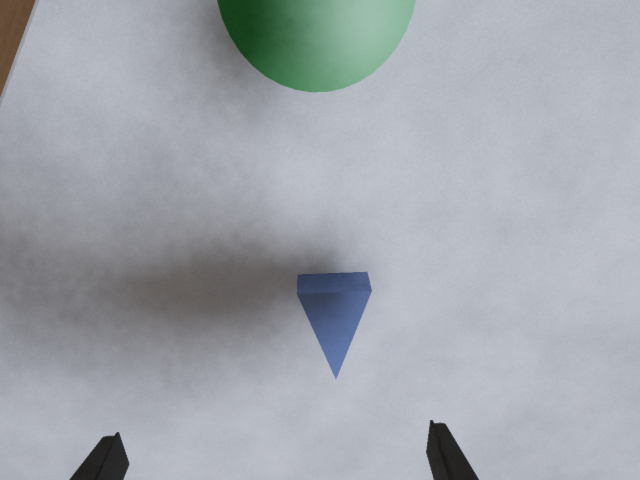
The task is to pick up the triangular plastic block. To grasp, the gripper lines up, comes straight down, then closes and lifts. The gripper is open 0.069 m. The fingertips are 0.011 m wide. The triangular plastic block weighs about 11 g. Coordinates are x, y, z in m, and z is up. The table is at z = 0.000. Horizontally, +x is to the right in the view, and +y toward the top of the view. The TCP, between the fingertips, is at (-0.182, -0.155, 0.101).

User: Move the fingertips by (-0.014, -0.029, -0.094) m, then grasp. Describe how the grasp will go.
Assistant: A finger hits the triangular plastic block on the way in.
